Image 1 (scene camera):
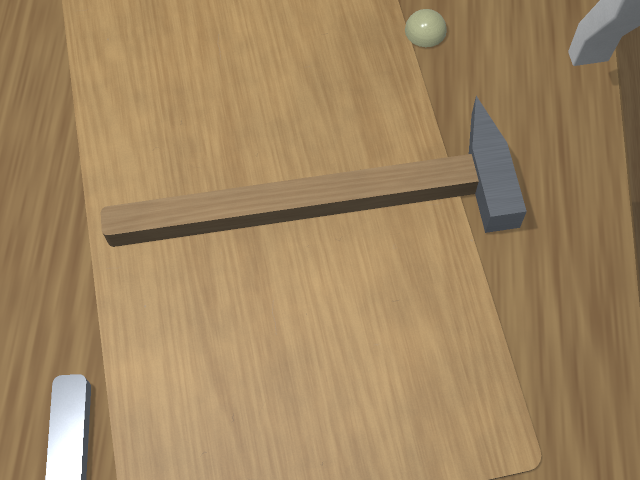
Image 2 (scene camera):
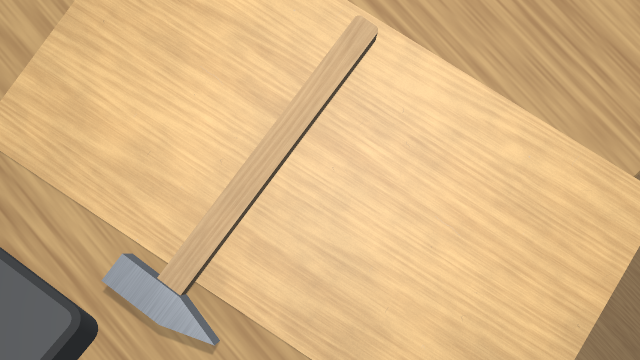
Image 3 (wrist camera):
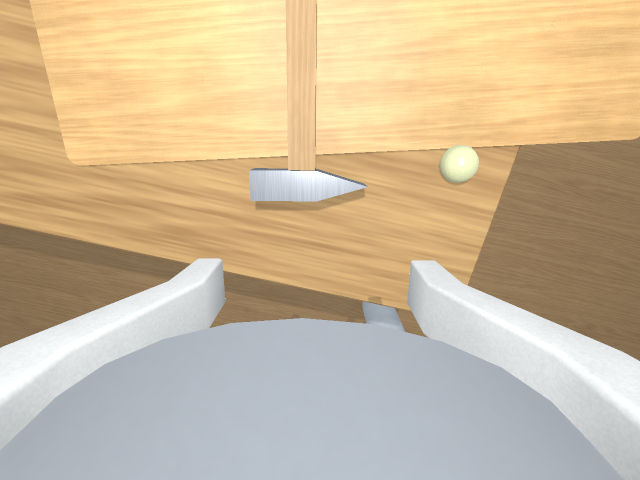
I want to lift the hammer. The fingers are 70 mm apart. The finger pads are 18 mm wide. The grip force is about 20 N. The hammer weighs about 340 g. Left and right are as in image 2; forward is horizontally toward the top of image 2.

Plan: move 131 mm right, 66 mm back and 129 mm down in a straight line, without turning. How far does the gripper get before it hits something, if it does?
All the way
